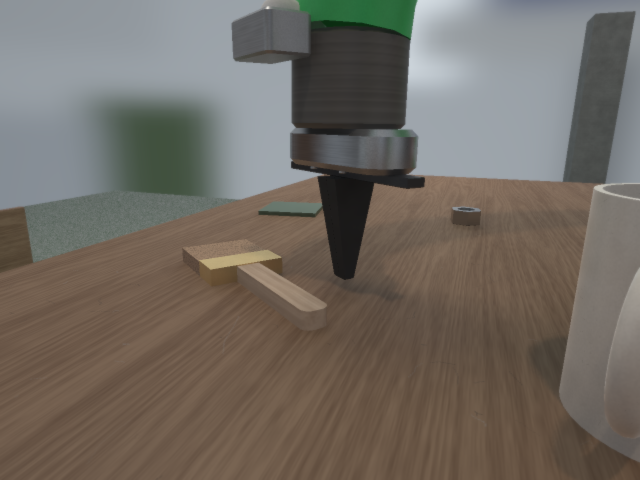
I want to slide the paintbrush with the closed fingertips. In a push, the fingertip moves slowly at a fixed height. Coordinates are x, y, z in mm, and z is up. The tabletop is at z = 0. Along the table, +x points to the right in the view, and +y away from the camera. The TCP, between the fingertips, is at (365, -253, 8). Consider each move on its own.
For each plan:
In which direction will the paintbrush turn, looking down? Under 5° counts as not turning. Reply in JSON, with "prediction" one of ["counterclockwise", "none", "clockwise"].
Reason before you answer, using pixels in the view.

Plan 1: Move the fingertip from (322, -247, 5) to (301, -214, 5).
Center of mass: (244, 269)
Path: (284, 277) to (262, 263)
Looking along the push, its line passes 20 mm right of the center of mass.
Pushing on the right turns it counterclockwise.
Answer: {"prediction": "counterclockwise"}

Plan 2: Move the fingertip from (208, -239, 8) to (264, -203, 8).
Center of mass: (244, 269)
Path: (134, 268) to (219, 255)
Looking along the push, its line passes 40 mm left of the center of mass.
Pushing on the left turns it clockwise.
Answer: {"prediction": "clockwise"}
